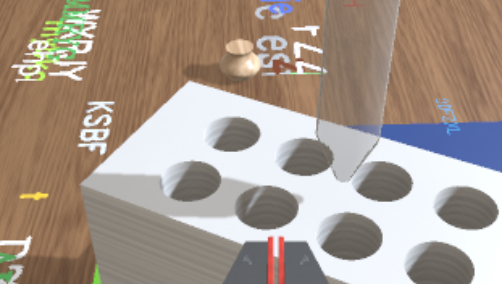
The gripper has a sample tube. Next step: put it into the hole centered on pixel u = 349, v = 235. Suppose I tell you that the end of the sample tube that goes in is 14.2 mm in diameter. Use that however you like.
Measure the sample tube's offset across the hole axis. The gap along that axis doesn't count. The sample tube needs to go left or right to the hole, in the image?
Right

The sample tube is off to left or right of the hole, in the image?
Left

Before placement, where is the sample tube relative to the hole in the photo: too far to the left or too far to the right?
It's too far to the left.

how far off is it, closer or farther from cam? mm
farther, 11 mm

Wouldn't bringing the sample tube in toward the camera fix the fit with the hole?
Yes

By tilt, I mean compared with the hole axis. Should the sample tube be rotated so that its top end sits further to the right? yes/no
no

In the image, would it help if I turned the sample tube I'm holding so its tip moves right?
Yes
